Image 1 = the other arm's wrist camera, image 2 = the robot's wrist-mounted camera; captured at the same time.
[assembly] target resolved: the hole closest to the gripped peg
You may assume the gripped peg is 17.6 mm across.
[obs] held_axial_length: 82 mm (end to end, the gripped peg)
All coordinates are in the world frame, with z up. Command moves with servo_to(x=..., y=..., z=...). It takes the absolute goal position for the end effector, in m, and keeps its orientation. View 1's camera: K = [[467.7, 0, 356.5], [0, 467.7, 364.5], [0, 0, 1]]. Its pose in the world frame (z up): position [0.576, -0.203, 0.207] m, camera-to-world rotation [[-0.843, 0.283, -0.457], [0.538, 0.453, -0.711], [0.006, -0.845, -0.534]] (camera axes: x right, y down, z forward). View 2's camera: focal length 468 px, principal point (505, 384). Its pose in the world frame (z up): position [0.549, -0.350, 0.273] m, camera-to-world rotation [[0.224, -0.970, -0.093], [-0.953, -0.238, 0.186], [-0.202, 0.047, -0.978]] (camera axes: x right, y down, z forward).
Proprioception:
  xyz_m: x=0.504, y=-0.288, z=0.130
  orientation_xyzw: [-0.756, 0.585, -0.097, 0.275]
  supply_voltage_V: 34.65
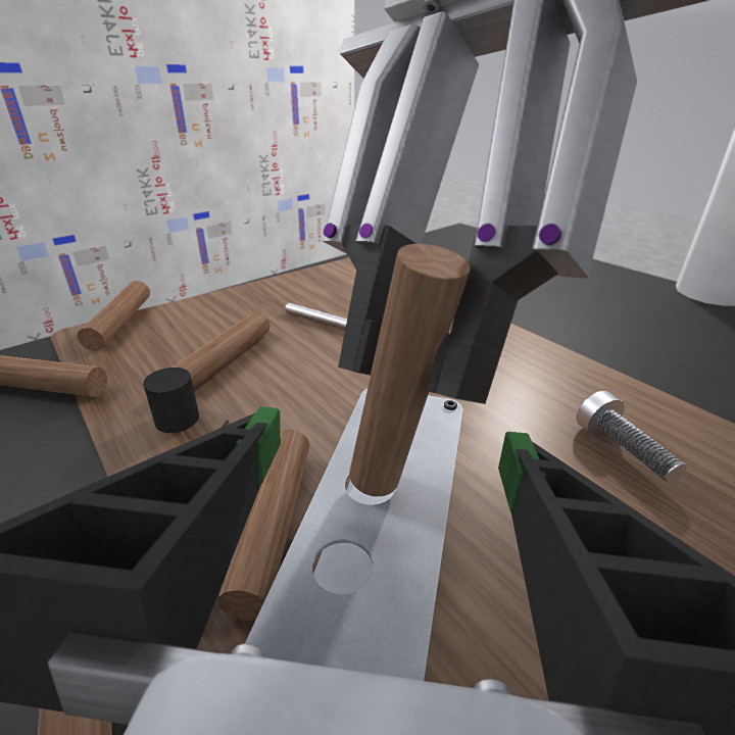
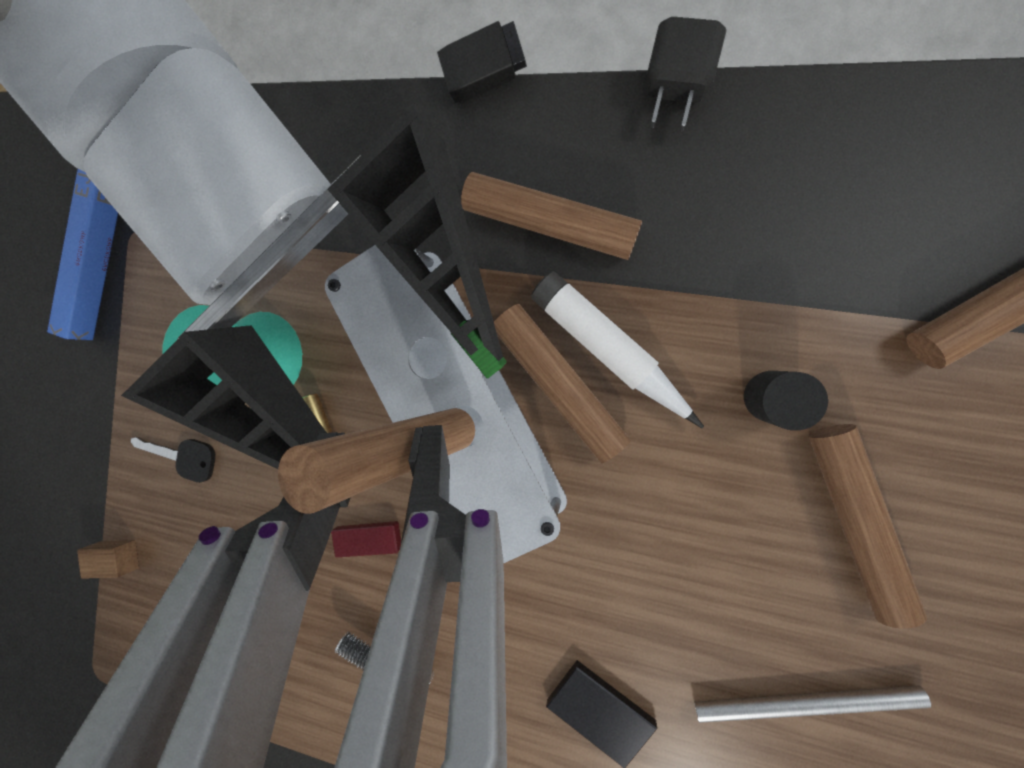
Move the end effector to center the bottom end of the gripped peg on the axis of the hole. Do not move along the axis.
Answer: servo_to(x=0.505, y=-0.289, z=0.130)
